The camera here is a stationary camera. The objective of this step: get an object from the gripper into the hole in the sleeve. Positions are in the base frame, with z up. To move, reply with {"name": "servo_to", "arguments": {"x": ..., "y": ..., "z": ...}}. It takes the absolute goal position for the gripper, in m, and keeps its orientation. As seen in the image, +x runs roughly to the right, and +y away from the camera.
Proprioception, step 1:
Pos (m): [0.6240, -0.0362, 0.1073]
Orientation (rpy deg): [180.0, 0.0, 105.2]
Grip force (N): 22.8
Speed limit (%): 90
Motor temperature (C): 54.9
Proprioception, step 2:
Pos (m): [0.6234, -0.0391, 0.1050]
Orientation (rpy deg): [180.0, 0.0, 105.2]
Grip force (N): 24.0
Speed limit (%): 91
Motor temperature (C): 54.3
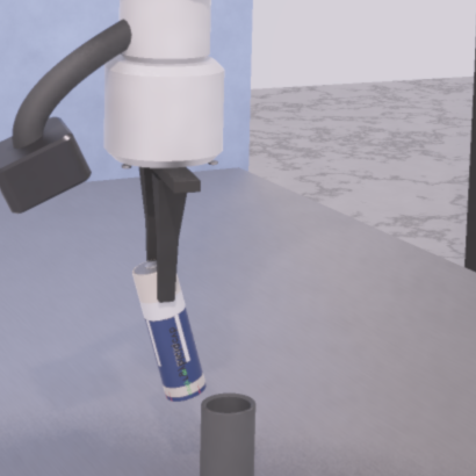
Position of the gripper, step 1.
[0.6240, -0.0362, 0.1073]
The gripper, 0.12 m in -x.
{"name": "servo_to", "arguments": {"x": 0.5034, "y": -0.0391, "z": 0.1050}}
